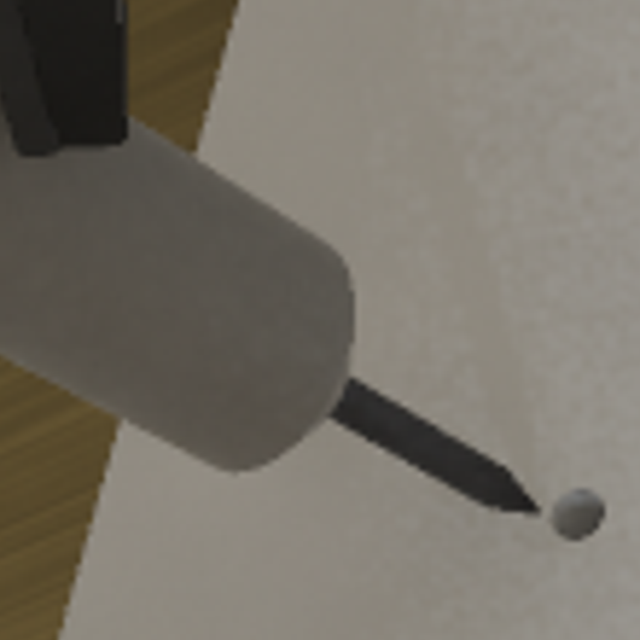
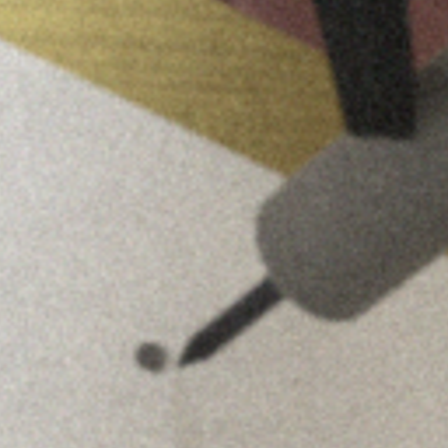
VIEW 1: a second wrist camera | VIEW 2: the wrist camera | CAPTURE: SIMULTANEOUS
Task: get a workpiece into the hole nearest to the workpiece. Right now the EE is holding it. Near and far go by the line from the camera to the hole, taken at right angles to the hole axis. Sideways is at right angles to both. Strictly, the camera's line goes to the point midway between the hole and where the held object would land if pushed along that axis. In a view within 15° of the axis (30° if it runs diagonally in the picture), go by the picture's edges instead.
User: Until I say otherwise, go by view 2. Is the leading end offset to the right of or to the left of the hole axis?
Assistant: Right

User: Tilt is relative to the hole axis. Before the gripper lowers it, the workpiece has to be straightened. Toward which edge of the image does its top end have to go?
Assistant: Left
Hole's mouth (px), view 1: (577, 514)
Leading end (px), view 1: (538, 512)
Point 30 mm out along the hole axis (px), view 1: (314, 111)
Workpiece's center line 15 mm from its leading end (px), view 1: (304, 376)
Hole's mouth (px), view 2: (152, 357)
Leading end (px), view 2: (177, 365)
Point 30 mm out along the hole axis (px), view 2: (243, 83)
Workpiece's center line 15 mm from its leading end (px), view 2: (298, 269)
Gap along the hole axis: 0.2 mm
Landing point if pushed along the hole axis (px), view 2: (177, 367)
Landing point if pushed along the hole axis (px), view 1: (539, 514)

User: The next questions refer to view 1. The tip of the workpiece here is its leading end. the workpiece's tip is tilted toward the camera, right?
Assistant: yes

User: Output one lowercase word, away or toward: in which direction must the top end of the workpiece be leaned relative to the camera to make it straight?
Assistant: toward
